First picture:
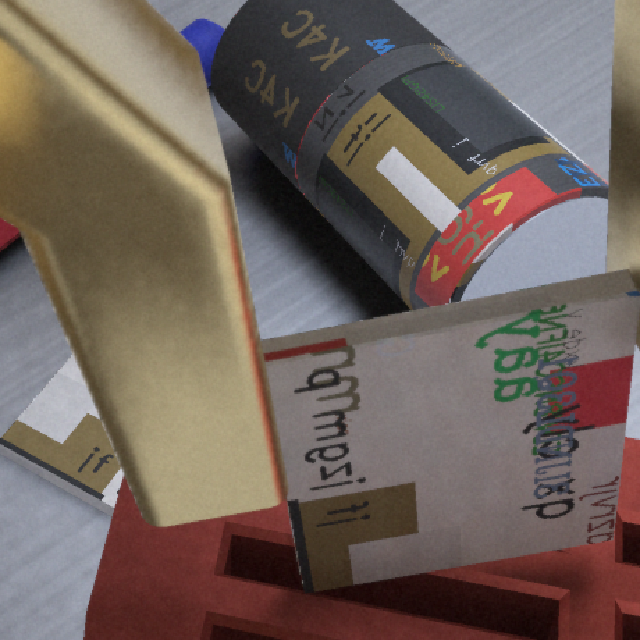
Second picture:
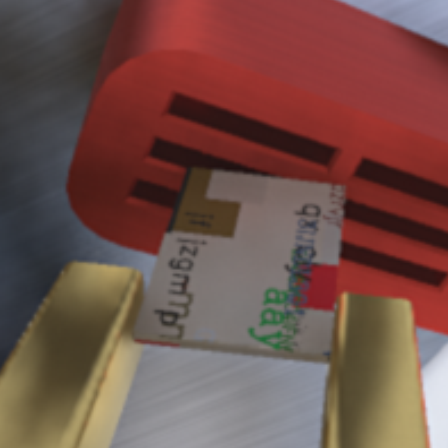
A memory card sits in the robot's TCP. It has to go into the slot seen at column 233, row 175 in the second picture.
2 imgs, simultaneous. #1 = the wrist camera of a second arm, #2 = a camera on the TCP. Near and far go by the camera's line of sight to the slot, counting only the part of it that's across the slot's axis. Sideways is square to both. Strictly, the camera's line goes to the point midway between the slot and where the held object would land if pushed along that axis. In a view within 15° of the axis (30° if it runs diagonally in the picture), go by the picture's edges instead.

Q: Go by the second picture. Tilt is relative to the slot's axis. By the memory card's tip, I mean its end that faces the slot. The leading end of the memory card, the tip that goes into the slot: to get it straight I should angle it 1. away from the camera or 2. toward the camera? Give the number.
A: 1

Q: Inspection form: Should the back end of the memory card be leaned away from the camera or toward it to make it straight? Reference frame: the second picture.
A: The back end should be leaned 2.5° toward the camera.

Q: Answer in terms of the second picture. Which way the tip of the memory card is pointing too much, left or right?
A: It points too much to the right.

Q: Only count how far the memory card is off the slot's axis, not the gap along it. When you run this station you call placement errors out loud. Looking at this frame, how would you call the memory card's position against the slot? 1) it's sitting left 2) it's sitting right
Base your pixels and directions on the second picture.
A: 2

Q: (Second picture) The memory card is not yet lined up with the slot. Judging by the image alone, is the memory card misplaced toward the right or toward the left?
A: Toward the right

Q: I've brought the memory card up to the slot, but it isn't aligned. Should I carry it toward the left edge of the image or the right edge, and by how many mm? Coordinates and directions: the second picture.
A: The left edge, 5.1 mm

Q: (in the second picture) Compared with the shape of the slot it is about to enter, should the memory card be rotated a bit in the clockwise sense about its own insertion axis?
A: Yes

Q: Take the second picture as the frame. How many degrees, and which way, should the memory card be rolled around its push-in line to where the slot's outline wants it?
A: 20.1° clockwise.

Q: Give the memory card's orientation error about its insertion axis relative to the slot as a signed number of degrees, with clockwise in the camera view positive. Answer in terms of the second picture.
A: -20.1°
